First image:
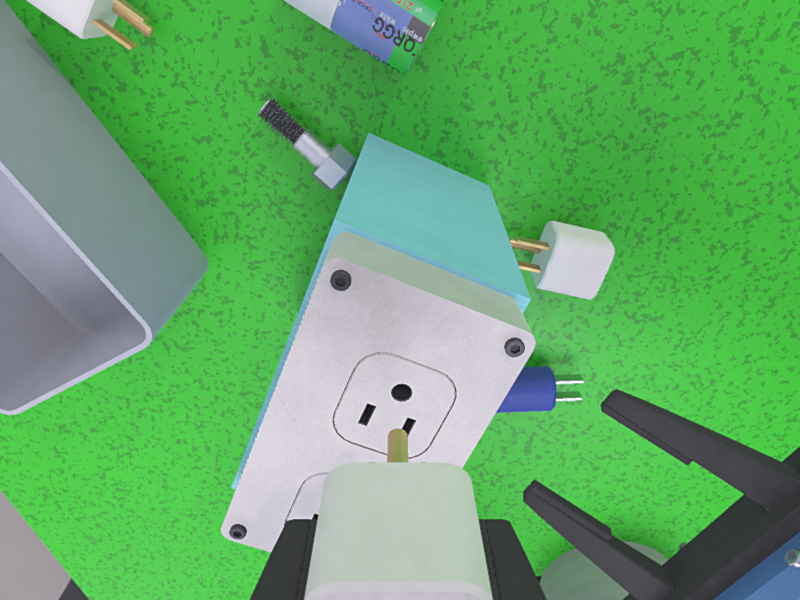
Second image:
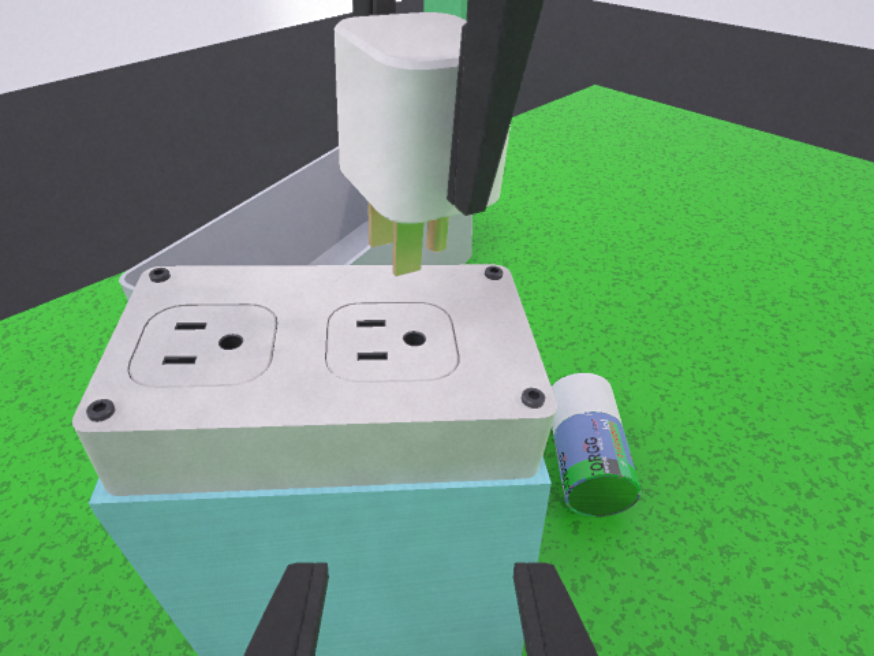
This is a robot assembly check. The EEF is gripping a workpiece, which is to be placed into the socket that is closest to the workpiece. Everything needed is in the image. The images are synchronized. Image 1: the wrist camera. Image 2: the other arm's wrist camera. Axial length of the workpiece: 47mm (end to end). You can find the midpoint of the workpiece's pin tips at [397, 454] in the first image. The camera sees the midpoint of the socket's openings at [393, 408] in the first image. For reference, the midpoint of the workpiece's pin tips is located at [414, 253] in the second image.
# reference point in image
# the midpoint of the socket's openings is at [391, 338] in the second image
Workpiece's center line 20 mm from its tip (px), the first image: [397, 518]
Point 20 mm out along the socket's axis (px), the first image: [393, 454]
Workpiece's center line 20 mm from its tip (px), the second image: [418, 172]
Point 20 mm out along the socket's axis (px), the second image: [393, 275]
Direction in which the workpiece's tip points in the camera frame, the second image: [-0.05, 0.76, 0.65]
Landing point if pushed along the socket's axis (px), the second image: [409, 336]
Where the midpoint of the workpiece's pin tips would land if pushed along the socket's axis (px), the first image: [397, 395]
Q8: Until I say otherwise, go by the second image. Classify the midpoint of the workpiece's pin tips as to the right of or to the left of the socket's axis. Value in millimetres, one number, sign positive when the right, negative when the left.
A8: 4.6
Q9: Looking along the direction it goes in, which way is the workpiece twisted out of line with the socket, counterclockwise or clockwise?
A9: It's twisted 23° counterclockwise out of line.
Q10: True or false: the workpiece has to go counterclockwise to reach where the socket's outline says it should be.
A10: False.
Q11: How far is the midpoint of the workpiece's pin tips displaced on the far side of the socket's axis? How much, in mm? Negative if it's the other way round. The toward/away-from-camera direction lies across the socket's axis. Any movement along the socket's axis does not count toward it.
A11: 1.1
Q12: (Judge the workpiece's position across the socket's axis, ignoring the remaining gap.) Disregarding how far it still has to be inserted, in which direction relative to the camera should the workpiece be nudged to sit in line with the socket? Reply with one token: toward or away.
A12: toward
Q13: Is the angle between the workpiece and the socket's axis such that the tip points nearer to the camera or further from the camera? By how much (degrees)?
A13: 0°
